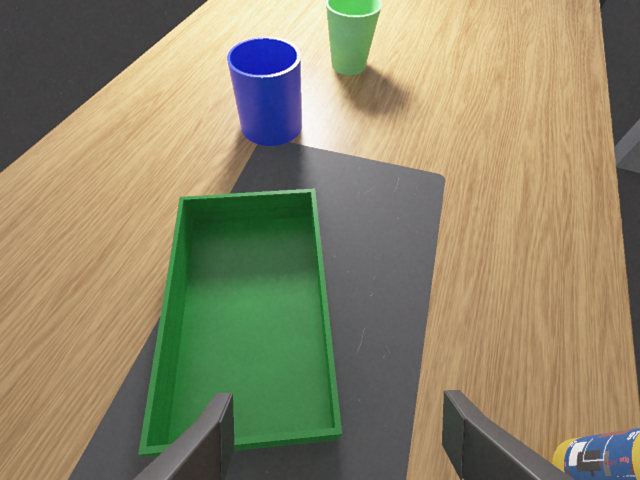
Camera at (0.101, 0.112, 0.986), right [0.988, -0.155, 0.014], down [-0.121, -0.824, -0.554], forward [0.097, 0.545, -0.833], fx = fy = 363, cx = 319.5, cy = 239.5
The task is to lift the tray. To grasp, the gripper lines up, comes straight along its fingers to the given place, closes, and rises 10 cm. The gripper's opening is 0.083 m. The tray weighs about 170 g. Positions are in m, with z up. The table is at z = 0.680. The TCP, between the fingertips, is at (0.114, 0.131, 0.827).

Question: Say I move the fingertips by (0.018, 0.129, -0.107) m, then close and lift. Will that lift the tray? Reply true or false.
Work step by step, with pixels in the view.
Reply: Open fingertips: (275, 266) and (373, 265)
Their height above the table: 0.039 m
Way in: clear.
The fingers overlap it by 0.013 m from their tips.
Width at the pads: 0.005 m
Once gripped, the pads press on it about 5° from head-on.
Weight: about 170 g
Center of mass: (250, 307)
The pads can hold that.
Answer: true

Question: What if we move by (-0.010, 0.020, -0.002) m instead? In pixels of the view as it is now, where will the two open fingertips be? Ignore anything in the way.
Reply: (209, 373) and (402, 371)

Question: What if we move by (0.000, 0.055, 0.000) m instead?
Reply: (230, 294) and (403, 293)
